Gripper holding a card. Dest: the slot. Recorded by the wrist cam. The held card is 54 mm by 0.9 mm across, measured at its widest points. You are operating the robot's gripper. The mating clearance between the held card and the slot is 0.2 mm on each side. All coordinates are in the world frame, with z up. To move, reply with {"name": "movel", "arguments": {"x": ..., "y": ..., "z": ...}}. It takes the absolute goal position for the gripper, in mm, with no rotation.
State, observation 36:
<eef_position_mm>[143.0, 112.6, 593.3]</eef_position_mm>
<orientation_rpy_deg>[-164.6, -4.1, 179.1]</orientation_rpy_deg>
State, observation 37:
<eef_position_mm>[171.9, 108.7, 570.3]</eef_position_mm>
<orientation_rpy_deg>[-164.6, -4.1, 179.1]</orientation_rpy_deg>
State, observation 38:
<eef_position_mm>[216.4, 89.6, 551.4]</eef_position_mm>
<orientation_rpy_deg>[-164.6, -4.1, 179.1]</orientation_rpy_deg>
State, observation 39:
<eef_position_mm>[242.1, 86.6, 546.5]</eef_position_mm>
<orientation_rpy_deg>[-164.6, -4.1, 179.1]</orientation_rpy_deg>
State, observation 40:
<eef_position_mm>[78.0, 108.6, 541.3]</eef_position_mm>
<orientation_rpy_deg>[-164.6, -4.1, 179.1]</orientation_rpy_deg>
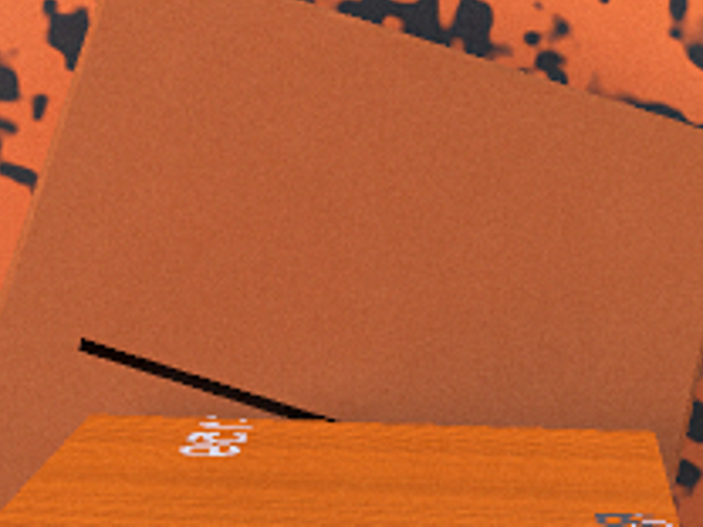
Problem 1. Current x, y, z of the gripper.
[78.0, 108.6, 541.3]

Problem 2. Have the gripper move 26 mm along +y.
{"name": "movel", "arguments": {"x": 78.0, "y": 134.6, "z": 541.3}}

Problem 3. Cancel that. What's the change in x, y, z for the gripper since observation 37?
[-93.9, -0.1, -29.0]
